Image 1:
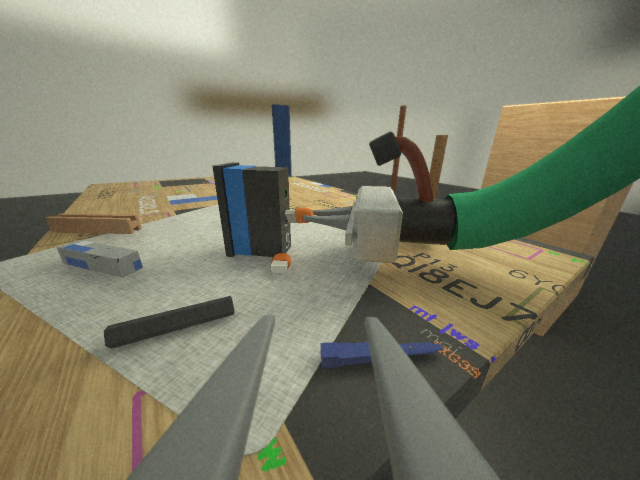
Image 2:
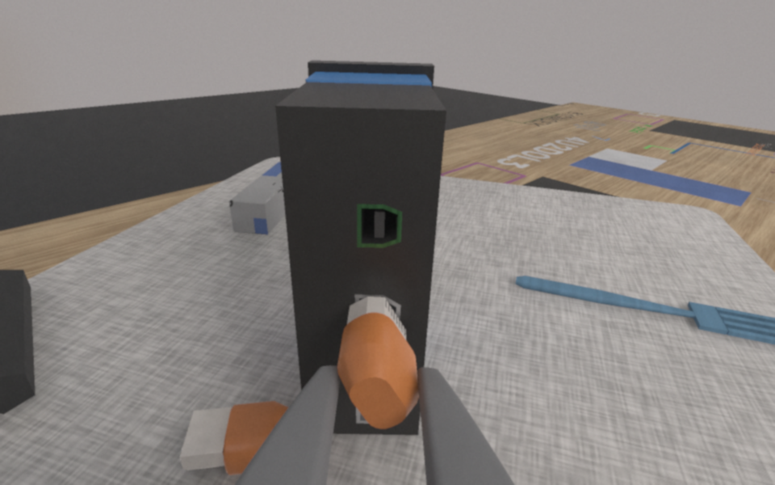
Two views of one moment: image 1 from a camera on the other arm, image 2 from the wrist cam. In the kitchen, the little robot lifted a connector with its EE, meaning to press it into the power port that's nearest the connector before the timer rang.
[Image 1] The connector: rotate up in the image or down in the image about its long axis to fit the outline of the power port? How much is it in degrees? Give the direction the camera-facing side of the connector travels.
Up, 31°
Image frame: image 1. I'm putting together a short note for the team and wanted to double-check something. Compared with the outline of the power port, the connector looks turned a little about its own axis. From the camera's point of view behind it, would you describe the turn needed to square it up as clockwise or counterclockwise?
Clockwise
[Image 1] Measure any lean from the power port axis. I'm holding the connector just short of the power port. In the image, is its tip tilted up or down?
Down
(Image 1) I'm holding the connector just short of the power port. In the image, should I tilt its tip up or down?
Up
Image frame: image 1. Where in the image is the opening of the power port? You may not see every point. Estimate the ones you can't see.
[286, 217]
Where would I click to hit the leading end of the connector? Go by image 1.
[287, 215]
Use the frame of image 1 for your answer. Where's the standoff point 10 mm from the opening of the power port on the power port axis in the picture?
[295, 218]
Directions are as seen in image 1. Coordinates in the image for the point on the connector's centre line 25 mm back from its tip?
[309, 215]
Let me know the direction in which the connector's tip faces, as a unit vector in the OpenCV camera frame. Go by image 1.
[-0.98, 0.01, 0.18]
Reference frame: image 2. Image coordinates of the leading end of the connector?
[380, 320]
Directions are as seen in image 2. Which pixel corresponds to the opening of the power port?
[377, 324]
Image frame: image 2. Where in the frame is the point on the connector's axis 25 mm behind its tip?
[378, 389]
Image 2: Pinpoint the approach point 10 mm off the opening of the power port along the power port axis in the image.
[376, 351]
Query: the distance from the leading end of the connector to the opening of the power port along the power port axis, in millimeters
0.8 mm
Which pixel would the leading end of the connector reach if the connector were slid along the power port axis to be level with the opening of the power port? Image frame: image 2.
[380, 318]
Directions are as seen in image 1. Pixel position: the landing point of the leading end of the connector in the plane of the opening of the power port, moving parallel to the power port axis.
[286, 215]
